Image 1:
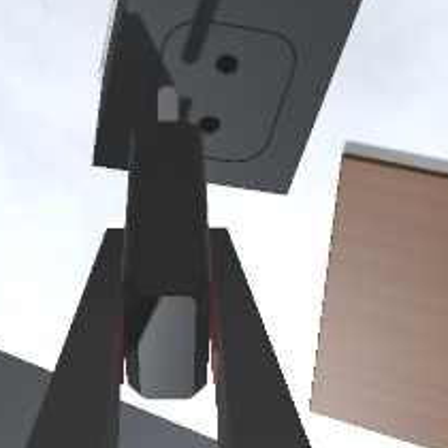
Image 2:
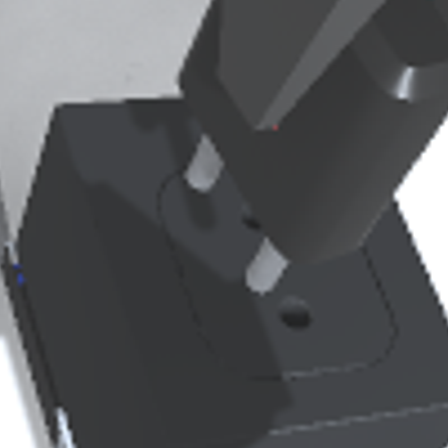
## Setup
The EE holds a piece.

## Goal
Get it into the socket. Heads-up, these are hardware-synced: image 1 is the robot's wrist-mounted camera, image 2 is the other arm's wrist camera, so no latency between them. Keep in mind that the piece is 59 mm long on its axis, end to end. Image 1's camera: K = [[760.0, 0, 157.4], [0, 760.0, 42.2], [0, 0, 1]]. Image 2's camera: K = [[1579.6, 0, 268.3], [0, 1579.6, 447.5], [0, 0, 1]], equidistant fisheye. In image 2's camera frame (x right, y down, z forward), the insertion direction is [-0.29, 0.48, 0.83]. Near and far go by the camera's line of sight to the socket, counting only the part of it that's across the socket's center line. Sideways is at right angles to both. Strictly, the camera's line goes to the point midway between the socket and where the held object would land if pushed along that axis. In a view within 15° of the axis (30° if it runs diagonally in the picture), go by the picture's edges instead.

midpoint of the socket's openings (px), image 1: (218, 95)
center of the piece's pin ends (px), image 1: (168, 123)
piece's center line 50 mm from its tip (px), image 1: (166, 305)
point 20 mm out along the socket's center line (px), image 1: (223, 146)
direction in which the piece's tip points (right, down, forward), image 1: [0.02, -0.58, 0.82]
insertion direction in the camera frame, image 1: [0.00, -0.53, 0.85]
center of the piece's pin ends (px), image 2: (228, 229)
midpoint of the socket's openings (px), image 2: (276, 264)
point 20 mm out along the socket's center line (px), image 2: (315, 187)
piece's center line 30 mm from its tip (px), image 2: (294, 110)
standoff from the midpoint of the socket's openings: 13 mm
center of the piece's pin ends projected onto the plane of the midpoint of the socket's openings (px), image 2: (205, 279)
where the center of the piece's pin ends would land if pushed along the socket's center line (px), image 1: (167, 91)
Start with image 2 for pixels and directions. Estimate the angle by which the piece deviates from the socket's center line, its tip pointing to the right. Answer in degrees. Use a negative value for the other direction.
-2
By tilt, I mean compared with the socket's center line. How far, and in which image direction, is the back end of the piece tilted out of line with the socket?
2° to the right
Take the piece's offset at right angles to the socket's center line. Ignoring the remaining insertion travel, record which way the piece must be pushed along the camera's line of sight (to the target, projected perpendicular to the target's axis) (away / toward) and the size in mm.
Away, 9 mm
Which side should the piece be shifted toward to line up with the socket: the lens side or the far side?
the far side
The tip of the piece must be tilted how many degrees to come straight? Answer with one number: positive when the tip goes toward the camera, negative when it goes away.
+3°
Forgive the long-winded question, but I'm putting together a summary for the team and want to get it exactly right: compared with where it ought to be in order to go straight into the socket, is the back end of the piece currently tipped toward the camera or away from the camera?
Toward
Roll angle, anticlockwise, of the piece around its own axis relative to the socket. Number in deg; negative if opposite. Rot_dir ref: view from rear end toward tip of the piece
12
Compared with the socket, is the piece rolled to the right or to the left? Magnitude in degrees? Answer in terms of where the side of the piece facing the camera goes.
right, 12°
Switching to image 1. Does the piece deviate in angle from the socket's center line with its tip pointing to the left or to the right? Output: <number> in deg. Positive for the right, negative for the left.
1
